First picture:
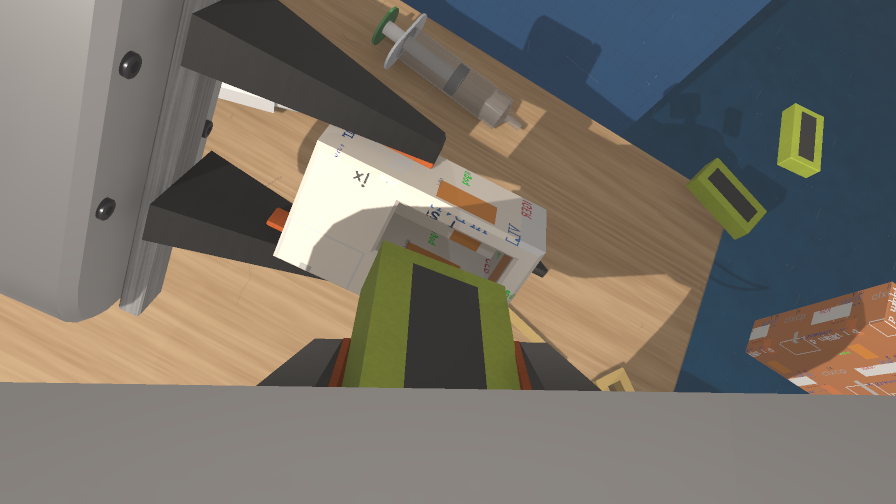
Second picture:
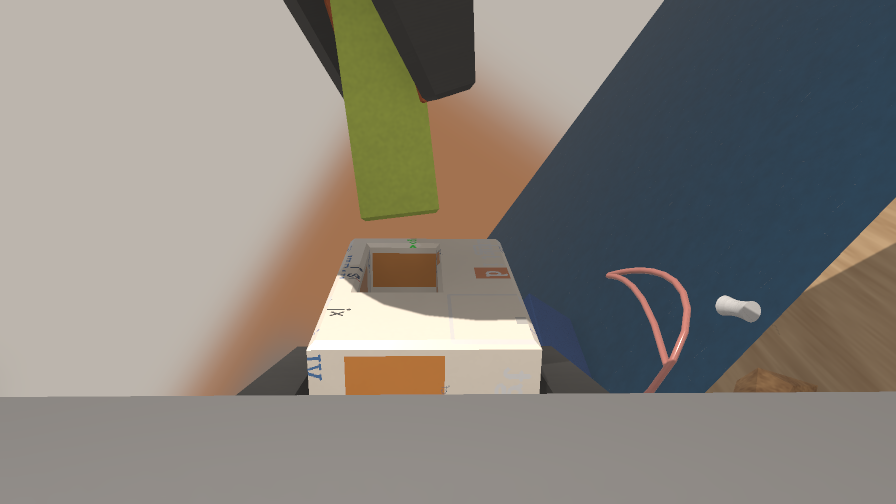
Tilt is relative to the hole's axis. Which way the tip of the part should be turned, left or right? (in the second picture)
It should be turned to the left.
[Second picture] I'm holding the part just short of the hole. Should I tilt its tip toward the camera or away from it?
Away from the camera.
